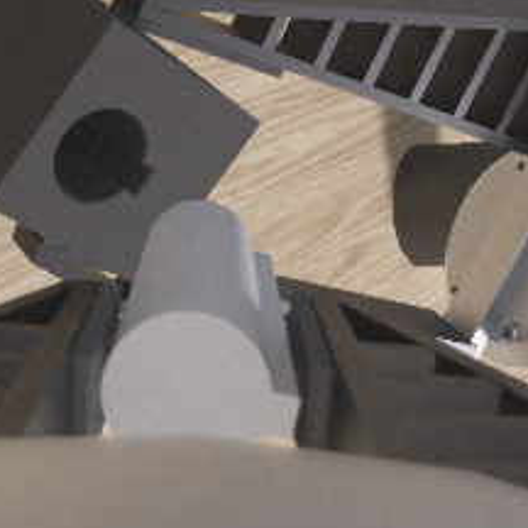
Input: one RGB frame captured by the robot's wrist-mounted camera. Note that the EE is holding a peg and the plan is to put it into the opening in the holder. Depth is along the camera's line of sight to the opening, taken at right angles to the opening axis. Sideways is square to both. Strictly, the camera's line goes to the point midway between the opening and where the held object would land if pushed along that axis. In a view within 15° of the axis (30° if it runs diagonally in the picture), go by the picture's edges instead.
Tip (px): (198, 252)
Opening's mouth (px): (100, 156)
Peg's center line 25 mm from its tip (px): (196, 282)
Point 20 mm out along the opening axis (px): (156, 209)
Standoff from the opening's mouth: 34.3 mm
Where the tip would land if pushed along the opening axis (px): (98, 156)
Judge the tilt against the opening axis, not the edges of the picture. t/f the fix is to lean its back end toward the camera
false
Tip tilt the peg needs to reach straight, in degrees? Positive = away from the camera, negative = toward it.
-37°
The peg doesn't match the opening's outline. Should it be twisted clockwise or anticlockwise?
clockwise
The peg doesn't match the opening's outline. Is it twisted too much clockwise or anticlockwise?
anticlockwise
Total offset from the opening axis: 0.3 mm
